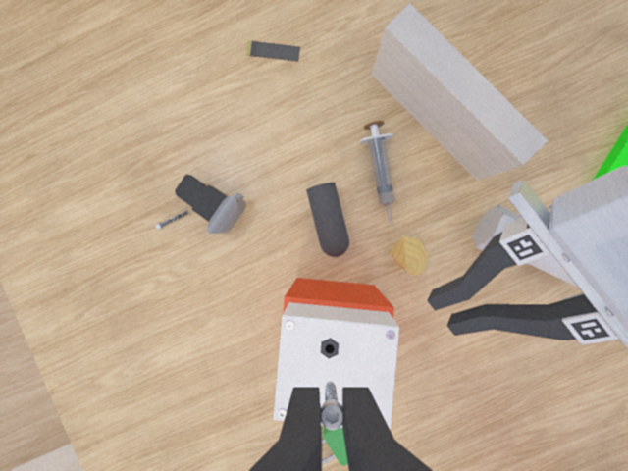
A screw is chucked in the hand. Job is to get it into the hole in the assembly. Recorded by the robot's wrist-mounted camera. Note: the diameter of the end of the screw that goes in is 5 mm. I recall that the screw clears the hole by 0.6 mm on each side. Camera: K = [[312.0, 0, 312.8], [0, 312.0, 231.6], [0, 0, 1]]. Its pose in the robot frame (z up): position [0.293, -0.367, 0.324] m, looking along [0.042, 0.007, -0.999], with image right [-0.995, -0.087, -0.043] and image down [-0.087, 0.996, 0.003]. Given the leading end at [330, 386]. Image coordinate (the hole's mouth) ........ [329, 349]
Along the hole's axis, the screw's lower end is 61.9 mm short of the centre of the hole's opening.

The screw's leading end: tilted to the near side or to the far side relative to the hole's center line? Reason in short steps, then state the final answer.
If it were straight, the screw would be seen about 27° from end-on
It's seen about 13° from end-on
Its tail end leans 27 - 13 = 14° to the near side, so its leading end points to the far side
Answer: Far side
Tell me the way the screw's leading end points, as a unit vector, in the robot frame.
[-0.02, 0.23, -0.97]
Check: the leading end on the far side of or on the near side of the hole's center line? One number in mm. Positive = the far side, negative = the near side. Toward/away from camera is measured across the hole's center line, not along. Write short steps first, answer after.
Leading end at [330, 386], hole at [329, 349]
Gap along the axis ≈ 61.9 mm
Pushed straight in, it lands at [329, 338]
Its miss has a component of 10.4 px to the near side
Scale that way ≈ 1.56 px/mm
Offset = 10.4 / 1.56 = 6.7 mm
Answer: -6.7
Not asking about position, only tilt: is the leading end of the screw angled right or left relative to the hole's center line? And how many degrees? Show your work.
Leading end at [330, 386]
30 mm back along its center line: [331, 408]
If it were straight, that would be at [331, 430]
The difference has a component of 0.8 px right
At about 2.88 px/mm, that's 0.8 / 2.88 = 0.3 mm
Its tail end leans asin(0.3 / 30) = 1° that way, so its leading end points left
Answer: 1 degree left
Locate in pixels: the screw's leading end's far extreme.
[330, 392]
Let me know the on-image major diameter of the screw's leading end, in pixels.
12
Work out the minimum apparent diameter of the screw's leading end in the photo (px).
11
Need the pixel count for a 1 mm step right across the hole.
1.6
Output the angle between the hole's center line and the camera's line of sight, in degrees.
21
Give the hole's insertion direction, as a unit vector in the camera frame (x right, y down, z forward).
[0.04, 0.00, 1.00]
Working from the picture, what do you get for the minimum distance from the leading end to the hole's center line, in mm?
6.7
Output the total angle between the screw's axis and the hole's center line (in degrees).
14
